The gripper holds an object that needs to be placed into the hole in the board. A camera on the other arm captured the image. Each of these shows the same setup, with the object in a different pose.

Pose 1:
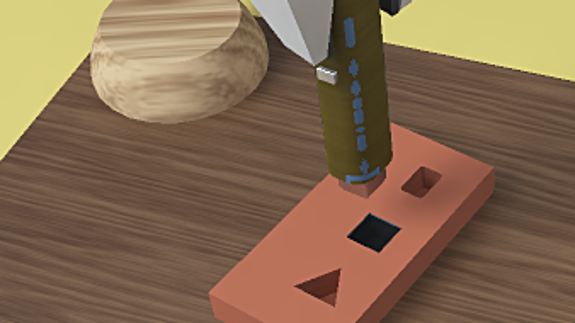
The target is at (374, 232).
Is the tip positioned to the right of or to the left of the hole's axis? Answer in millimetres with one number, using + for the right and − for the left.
-1.3
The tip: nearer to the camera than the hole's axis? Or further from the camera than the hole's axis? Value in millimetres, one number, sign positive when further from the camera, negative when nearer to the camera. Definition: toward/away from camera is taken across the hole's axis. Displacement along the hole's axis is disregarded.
+4.8
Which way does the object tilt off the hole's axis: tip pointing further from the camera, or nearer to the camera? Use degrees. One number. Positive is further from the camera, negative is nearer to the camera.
-3.4
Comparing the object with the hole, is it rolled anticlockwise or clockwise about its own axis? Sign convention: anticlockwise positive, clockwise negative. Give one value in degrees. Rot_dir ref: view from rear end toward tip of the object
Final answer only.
+2.1
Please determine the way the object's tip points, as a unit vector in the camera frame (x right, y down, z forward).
[0.02, 0.69, 0.72]
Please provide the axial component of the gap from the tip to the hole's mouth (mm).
10.1 mm

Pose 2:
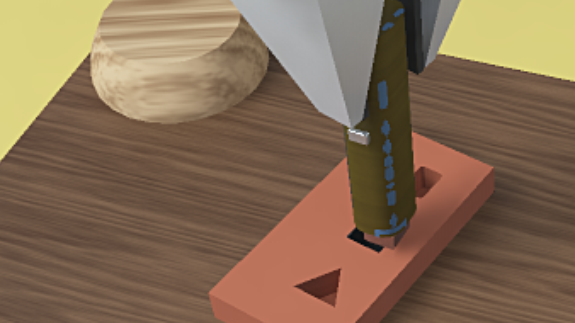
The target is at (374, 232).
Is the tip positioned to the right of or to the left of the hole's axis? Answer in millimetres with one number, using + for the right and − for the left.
+2.9
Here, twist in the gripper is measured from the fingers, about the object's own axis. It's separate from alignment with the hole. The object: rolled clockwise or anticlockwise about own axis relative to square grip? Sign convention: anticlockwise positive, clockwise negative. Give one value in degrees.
+12.3
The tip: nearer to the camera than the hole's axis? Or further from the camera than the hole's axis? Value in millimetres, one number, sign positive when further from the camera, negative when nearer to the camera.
-2.8
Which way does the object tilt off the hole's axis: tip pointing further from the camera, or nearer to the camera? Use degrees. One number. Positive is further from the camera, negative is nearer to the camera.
-2.3
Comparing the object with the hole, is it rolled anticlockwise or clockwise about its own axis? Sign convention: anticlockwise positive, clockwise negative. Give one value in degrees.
+7.8
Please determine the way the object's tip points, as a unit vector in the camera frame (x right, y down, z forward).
[0.01, 0.68, 0.73]
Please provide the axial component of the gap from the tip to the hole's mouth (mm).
1.1 mm

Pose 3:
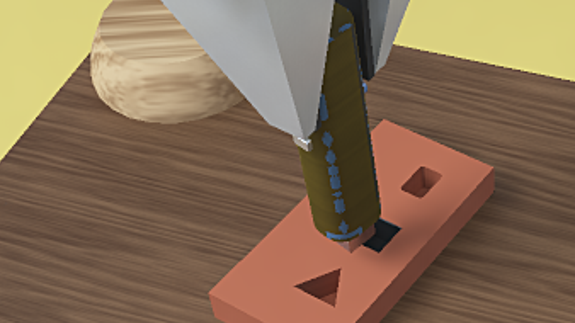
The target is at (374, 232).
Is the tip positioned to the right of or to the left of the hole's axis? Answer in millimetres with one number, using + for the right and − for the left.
-5.1
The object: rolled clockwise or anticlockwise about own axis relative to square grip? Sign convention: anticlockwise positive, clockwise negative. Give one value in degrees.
-10.2
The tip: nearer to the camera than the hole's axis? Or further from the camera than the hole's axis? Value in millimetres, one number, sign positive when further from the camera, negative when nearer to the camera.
-6.2
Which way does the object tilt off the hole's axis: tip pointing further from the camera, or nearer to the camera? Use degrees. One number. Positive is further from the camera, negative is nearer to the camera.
+1.4
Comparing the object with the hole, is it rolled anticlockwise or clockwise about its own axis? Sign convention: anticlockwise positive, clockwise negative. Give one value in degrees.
-10.1
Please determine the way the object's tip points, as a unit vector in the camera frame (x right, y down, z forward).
[0.04, 0.63, 0.78]
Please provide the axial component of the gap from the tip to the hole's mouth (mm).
5.6 mm

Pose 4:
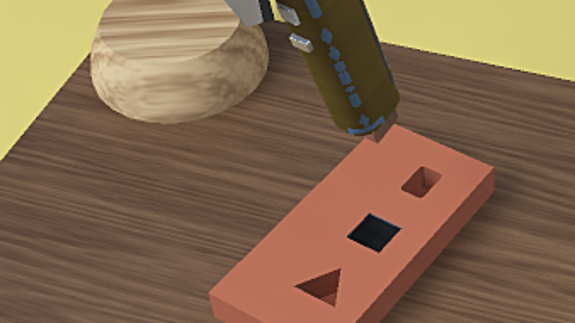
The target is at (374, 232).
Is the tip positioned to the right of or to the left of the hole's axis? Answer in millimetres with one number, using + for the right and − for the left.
+2.5
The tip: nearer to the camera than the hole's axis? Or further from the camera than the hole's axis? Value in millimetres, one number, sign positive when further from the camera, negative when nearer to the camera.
+2.5
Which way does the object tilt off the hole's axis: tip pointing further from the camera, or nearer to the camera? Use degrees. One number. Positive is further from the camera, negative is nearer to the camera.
+9.5
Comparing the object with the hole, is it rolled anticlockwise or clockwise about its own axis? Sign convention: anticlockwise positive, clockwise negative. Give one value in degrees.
-3.6
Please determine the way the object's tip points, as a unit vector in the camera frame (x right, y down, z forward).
[0.19, 0.49, 0.85]
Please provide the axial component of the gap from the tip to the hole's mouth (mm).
29.4 mm

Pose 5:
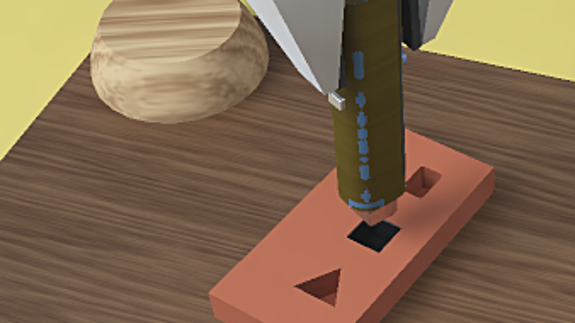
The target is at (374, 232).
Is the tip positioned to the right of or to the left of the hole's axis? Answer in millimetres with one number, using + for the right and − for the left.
+0.3
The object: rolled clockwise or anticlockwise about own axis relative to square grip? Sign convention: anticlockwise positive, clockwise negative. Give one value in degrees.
+2.0
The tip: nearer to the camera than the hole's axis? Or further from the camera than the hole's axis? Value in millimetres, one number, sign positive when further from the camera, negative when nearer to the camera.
-0.1
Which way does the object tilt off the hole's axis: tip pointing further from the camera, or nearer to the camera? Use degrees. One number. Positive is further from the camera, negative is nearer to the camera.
-2.8
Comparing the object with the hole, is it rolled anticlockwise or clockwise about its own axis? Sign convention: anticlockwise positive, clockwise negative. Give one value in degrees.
-17.0
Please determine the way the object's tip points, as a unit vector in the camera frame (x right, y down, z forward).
[-0.02, 0.69, 0.72]
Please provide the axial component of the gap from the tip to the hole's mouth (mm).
6.3 mm

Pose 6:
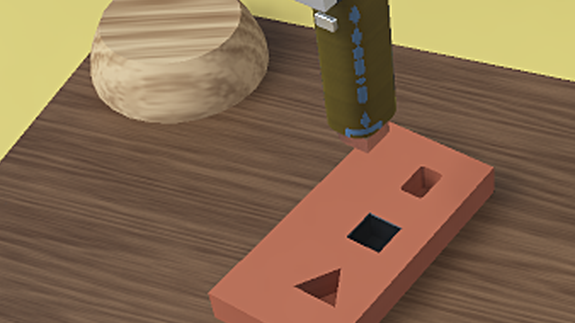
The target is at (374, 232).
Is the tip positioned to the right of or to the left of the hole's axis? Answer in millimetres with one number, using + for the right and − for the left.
0.0
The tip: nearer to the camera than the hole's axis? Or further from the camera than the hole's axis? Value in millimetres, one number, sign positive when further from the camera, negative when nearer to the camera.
0.0
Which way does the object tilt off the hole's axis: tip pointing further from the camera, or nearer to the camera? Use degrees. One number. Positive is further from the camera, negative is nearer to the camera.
0.0
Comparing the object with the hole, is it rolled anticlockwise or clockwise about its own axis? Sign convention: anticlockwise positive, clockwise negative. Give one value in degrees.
0.0
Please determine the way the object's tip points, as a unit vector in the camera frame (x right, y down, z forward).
[0.01, 0.65, 0.76]
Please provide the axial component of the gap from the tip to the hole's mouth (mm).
28.5 mm

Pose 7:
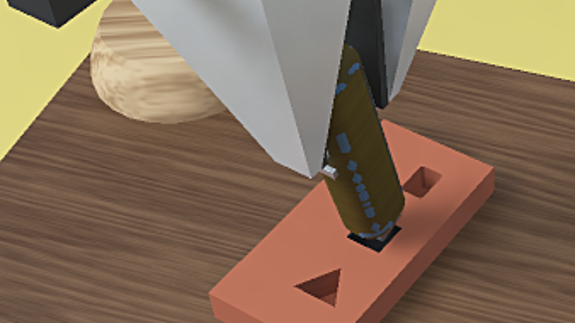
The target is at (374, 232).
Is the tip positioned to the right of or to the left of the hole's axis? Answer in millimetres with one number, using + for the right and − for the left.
+1.4
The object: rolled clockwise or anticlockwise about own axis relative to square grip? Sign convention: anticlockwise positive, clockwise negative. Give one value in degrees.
+0.5
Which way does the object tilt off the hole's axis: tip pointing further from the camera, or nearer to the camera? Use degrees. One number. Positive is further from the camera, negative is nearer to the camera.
+14.2
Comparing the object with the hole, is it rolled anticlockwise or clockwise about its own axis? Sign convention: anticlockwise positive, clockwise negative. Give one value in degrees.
+0.1
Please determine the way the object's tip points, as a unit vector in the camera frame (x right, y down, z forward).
[0.10, 0.43, 0.90]
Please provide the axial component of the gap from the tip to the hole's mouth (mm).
2.6 mm

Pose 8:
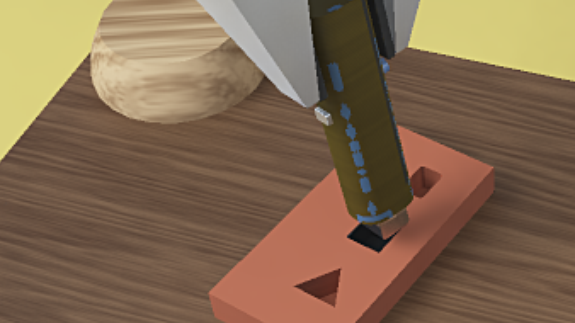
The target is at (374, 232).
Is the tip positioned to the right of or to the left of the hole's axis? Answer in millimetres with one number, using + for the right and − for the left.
+3.0
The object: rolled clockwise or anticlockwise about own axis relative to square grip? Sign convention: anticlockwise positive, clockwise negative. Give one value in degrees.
0.0
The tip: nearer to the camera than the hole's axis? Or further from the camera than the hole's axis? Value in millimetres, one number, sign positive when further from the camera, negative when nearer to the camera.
-2.2
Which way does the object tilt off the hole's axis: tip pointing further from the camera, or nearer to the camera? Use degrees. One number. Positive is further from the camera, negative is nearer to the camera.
-6.1
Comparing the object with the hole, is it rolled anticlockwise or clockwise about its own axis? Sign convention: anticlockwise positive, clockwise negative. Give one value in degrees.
-15.3
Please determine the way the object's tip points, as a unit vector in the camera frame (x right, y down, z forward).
[0.15, 0.71, 0.69]
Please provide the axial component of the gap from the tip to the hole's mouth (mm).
3.9 mm
